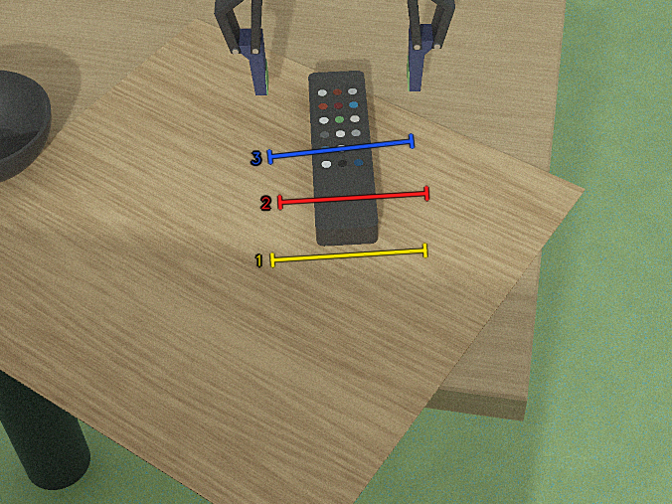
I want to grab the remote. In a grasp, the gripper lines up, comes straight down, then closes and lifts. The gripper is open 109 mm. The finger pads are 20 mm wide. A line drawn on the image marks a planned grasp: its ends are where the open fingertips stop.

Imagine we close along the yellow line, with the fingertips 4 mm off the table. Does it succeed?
No
